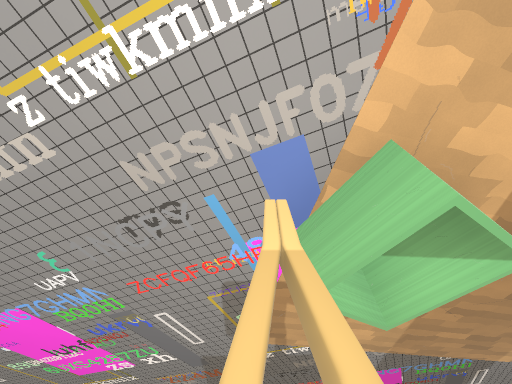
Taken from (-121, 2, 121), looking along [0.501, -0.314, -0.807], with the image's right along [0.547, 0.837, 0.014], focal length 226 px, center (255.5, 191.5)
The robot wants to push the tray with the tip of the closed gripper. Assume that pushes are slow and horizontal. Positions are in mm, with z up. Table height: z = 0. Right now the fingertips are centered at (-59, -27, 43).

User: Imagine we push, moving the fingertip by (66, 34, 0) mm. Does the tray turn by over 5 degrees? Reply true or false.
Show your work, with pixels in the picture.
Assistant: The push goes from (274, 211) to (387, 260).
In the picture, it goes mostly right.
The center of mass is at (384, 238). Projected to the push's height, it's at (403, 267).
The push's line passes through the center of mass.
Pushing right, through the center of mass, slides it with almost no turn.
Answer: false

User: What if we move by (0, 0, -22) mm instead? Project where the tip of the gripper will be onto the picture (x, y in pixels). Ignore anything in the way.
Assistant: (271, 184)

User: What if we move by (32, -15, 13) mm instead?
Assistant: (284, 281)

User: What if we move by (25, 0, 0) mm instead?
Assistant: (299, 242)

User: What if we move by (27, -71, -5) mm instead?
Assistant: (198, 280)

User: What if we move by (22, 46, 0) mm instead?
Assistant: (389, 198)

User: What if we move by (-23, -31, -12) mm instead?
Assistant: (193, 191)
